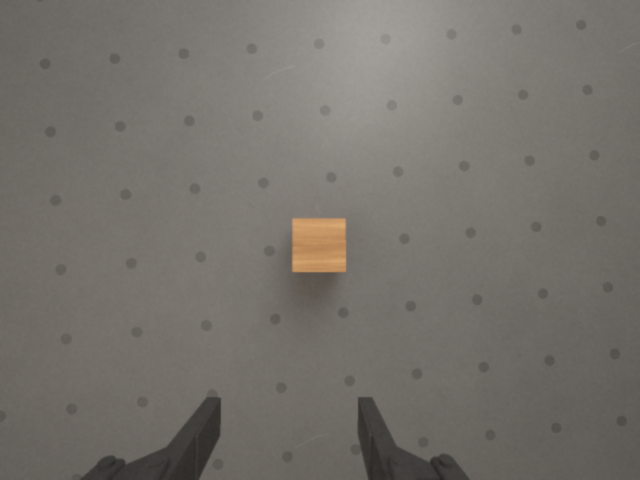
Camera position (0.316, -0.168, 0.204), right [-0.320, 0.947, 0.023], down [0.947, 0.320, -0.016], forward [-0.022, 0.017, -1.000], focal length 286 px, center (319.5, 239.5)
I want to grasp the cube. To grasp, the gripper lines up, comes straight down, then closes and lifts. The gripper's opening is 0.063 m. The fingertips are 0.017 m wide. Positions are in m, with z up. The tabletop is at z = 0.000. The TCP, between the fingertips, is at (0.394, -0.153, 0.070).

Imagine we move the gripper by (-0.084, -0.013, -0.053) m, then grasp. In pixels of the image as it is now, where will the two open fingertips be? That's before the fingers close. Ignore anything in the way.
(270, 237) and (366, 238)

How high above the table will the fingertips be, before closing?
0.017 m

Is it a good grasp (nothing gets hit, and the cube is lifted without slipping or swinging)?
Yes

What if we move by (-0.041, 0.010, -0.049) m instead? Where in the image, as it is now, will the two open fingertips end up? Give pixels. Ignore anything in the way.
(282, 312) and (381, 312)

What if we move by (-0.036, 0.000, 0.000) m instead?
(246, 341) and (382, 342)

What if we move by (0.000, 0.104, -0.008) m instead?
(427, 472) and (552, 471)

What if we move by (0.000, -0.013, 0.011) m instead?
(183, 421) and (332, 421)
